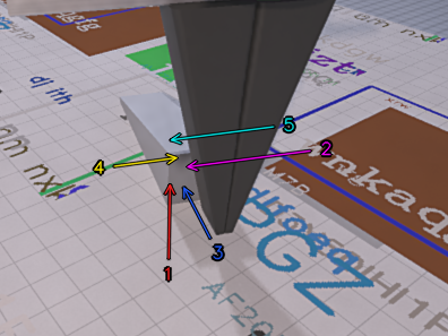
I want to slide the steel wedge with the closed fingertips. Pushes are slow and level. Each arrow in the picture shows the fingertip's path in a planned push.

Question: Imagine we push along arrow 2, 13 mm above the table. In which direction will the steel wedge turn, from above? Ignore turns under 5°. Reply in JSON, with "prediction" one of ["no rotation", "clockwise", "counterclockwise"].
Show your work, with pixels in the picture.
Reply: The push goes from (310, 150) to (187, 166).
In the picture, it goes mostly left.
The center of mass is at (171, 140). Projected to the push's height, it's at (171, 133).
The push's line passes below the center of mass.
Pushing left, below the center of mass, turns it clockwise.
Answer: {"prediction": "clockwise"}
